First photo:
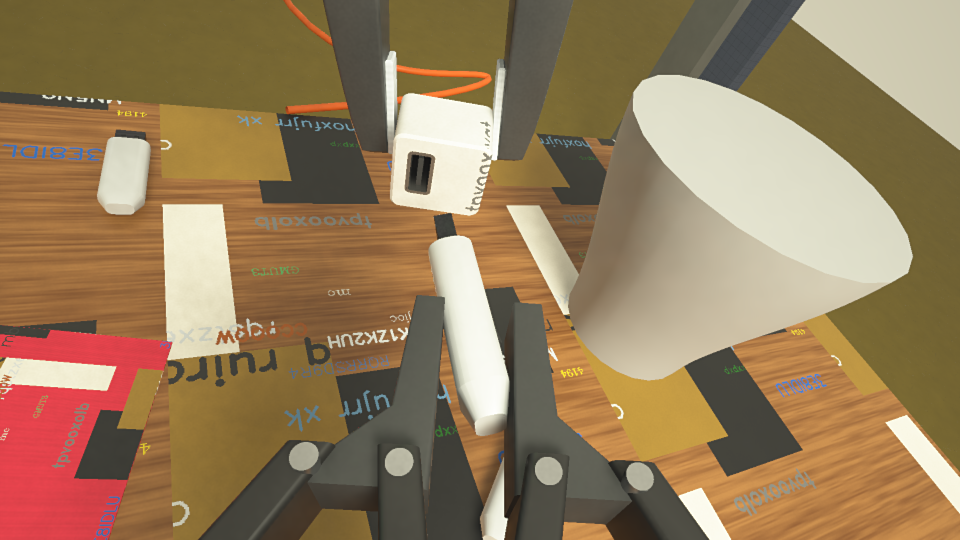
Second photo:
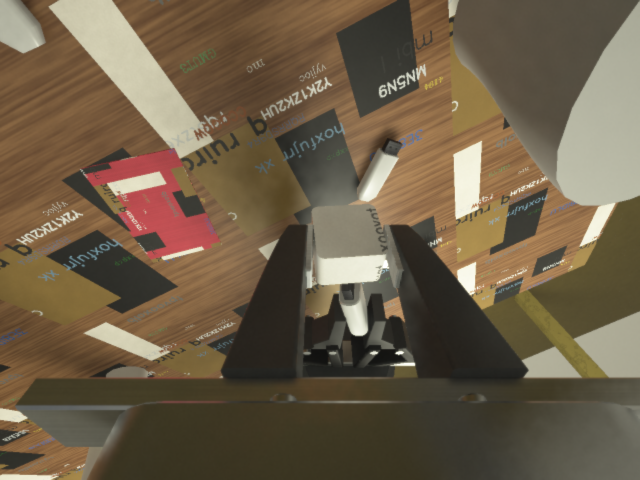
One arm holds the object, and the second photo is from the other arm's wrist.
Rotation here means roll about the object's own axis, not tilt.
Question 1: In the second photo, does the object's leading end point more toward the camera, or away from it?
toward
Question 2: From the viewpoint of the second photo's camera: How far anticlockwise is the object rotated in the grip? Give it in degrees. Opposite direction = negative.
-7.3
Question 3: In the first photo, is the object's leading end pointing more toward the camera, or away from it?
away
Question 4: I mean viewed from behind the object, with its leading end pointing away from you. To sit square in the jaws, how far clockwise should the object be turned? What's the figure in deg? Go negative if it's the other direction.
7.3
